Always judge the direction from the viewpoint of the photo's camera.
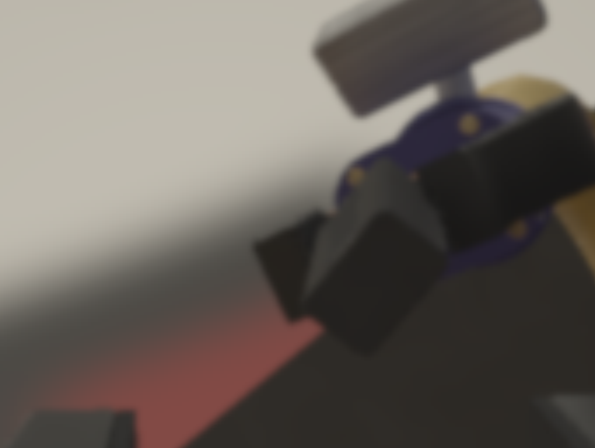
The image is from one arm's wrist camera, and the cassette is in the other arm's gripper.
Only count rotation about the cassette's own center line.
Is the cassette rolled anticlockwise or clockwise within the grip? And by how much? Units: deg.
Anticlockwise, 24°
